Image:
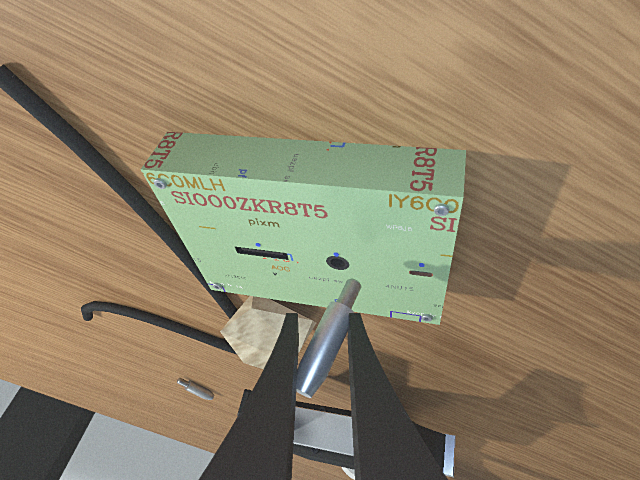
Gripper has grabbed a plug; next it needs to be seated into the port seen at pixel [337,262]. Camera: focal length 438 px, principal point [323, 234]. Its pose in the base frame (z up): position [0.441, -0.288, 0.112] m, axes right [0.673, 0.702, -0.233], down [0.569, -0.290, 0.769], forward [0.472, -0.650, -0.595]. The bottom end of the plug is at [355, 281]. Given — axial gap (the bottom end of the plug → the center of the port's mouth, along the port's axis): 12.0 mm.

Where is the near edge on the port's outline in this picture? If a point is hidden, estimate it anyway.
[338, 258]
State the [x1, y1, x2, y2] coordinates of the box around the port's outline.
[330, 258, 345, 267]
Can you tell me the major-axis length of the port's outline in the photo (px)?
15 px
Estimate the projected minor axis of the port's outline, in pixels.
8 px
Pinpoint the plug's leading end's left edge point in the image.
[350, 279]
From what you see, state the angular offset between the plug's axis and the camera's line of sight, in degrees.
66°
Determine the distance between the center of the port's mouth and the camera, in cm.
16.6 cm
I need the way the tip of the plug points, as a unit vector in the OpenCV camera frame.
[0.43, -0.78, 0.46]
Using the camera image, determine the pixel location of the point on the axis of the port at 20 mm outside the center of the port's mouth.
[325, 309]
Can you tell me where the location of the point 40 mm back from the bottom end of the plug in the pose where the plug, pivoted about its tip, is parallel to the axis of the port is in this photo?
[328, 397]
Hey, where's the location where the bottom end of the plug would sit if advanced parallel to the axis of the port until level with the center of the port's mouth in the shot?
[361, 253]
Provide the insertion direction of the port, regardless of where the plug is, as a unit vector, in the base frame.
[0.00, 0.00, -1.00]
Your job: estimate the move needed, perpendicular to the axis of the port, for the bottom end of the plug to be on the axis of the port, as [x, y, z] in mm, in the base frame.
[0.4, -12.2, 0.0]
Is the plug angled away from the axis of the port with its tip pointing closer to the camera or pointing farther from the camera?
closer
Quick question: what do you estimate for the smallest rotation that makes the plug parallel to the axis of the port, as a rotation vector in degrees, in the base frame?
[-13, 4, 0]
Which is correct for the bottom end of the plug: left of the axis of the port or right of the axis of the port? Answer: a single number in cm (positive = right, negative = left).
0.77
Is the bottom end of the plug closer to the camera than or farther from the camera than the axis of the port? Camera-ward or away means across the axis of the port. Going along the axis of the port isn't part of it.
closer
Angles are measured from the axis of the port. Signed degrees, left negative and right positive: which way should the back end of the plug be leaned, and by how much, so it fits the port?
+11°
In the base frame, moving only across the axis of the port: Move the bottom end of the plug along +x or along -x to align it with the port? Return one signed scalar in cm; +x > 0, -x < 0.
0.04
